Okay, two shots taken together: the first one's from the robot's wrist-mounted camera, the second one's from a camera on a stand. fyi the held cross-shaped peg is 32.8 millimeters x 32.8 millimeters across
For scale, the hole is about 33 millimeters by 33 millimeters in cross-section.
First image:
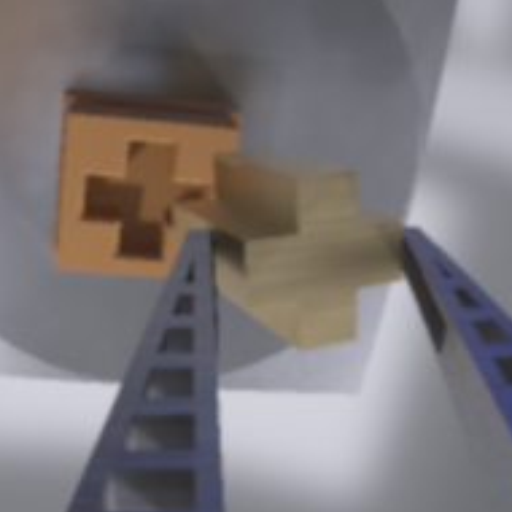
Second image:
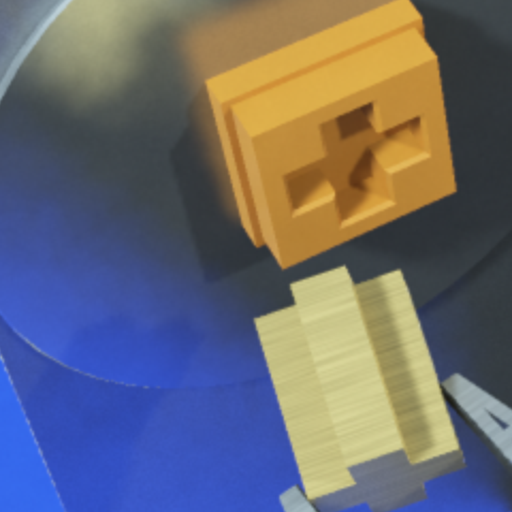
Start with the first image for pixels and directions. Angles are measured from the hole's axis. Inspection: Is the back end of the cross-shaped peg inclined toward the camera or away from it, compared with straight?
The back end is inclined 9° toward the camera.
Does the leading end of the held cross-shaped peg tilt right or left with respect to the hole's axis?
Left
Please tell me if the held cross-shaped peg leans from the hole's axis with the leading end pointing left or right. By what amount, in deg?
15 degrees left
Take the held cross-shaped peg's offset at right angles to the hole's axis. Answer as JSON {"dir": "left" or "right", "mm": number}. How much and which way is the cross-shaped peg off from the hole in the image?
{"dir": "right", "mm": 21.8}
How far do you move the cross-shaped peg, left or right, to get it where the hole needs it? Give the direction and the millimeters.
21.8 mm left
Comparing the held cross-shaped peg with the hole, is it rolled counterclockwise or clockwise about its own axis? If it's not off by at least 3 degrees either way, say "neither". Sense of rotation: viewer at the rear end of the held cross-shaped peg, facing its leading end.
Counterclockwise
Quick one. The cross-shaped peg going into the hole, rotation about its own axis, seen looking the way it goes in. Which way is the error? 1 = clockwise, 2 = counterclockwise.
2
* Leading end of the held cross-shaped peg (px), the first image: [240, 220]
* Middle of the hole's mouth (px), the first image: [145, 201]
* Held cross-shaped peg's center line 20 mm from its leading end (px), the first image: [276, 237]
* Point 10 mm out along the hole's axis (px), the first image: [147, 216]
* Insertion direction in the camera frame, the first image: [-0.10, -0.42, 0.90]
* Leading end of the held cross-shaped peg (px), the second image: [332, 305]
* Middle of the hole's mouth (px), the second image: [358, 165]
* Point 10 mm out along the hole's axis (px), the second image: [378, 194]
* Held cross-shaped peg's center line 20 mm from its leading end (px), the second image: [358, 386]
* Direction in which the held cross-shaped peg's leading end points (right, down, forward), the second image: [-0.32, -0.87, 0.39]
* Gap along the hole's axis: 0.0266 m
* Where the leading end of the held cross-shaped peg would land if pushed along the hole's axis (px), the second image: [280, 225]
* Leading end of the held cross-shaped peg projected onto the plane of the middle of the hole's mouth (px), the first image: [224, 181]
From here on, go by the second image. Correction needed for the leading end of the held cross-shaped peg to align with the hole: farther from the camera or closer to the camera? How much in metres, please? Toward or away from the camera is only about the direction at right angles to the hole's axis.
0.0026 m closer
